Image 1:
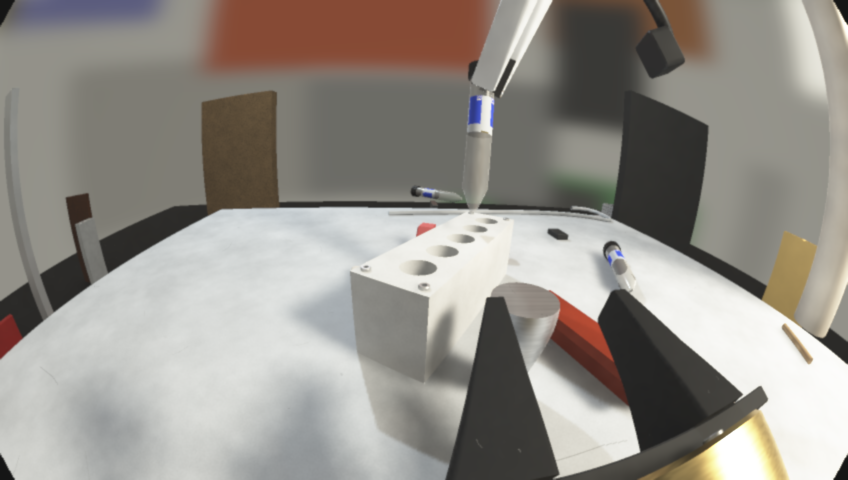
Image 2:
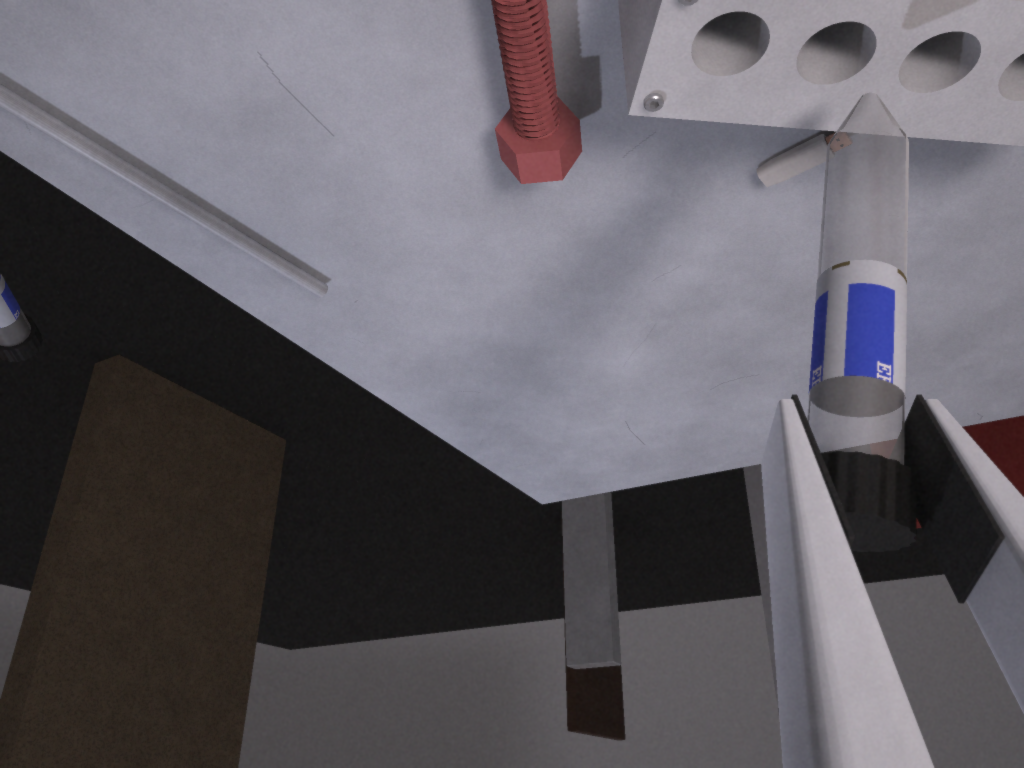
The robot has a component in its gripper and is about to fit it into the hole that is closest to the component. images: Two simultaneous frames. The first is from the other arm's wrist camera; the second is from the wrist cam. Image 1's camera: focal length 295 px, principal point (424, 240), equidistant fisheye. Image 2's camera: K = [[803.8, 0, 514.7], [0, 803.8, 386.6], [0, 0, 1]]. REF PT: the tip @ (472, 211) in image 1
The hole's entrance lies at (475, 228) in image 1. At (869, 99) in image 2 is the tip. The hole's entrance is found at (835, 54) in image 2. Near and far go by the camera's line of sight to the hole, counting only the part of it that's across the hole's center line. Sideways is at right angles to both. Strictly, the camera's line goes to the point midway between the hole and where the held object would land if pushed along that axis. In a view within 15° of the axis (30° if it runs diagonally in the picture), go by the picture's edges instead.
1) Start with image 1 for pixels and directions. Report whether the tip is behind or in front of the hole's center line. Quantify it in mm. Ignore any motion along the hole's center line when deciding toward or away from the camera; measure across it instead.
in front, 5.5 mm
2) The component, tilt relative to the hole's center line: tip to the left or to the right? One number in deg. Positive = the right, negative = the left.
-1
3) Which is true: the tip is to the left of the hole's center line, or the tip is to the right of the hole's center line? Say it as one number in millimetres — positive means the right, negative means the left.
-2.9
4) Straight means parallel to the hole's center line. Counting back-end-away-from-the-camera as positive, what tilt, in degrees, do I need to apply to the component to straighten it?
-13 degrees
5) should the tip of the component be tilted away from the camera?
yes
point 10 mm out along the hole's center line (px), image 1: (476, 215)
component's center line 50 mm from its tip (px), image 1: (478, 140)
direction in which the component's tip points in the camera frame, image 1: [-0.09, 0.99, 0.11]
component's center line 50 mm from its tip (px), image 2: (861, 268)
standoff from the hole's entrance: 14.0 mm
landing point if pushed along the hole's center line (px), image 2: (857, 59)
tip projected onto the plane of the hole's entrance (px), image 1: (470, 230)
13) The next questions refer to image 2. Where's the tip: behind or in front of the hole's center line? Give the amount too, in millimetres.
behind, 4.4 mm
